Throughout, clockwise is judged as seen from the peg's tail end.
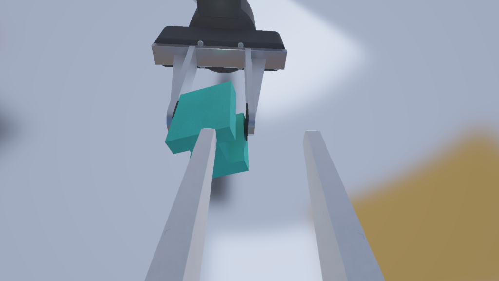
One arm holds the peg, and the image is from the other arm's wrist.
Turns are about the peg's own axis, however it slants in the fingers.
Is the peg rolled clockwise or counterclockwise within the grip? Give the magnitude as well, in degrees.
clockwise, 19°
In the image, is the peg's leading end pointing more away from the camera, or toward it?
toward
